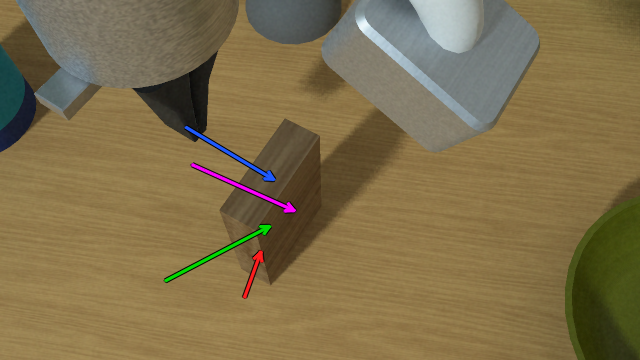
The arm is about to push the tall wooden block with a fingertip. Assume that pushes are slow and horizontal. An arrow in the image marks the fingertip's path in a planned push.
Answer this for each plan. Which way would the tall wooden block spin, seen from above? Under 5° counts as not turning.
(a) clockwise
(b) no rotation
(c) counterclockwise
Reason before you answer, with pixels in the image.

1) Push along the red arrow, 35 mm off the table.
Center of mass: (277, 207)
Path: (244, 296) to (260, 252)
The line of the push goes through the center of mass.
That leaves almost no lever to turn it.
Answer: b
